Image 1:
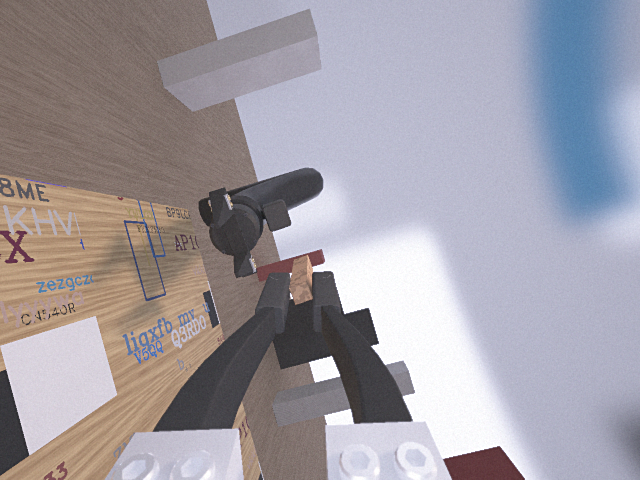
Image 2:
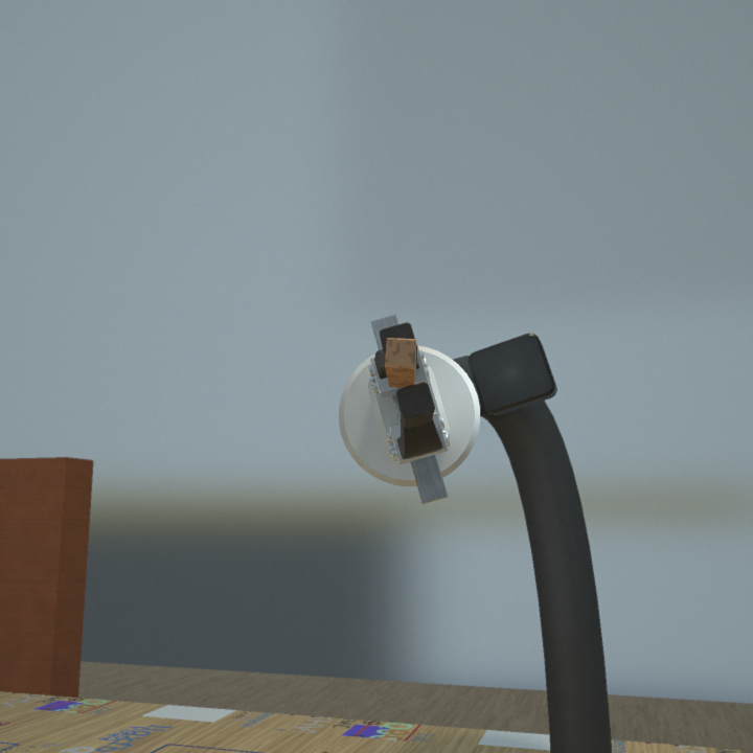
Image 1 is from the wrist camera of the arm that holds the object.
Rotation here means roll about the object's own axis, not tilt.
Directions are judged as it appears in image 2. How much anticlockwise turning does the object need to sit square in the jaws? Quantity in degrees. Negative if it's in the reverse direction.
19
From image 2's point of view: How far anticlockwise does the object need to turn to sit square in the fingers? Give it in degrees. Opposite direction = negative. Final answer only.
19
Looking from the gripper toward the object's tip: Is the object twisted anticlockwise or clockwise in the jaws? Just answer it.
Anticlockwise
